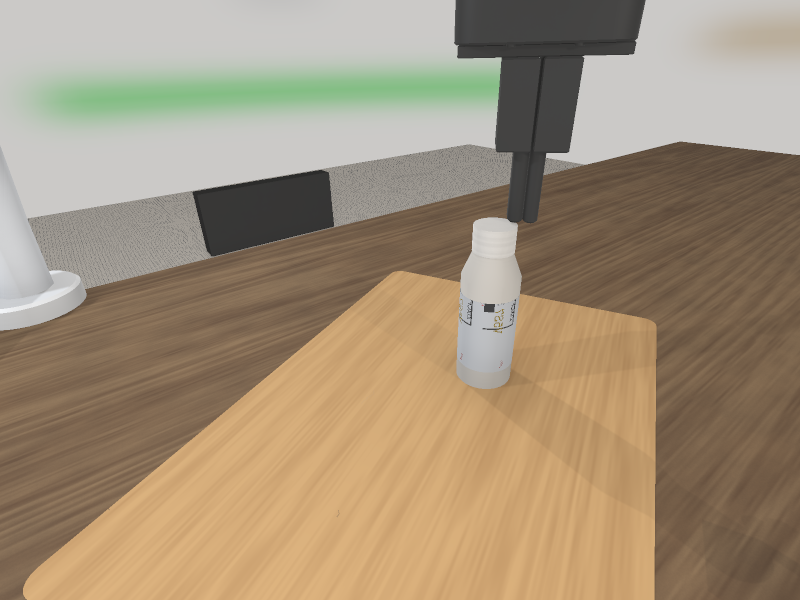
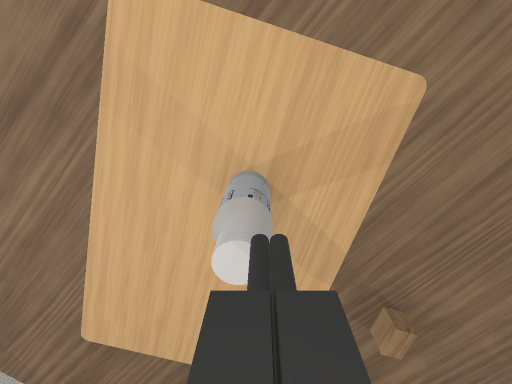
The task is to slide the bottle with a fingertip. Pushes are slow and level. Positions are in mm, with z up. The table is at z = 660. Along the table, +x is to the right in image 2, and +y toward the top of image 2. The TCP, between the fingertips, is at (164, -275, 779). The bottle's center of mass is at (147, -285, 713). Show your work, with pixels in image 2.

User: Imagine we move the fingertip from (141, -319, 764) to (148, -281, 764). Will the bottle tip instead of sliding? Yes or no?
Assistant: Center of mass: (245, 213)
Path: (230, 296) to (240, 243)
The push is 104 mm up, and the edge of the base is 20 mm past the center of mass.
Tipping takes table friction over about 0.2, and most tables have more.
Answer: Yes
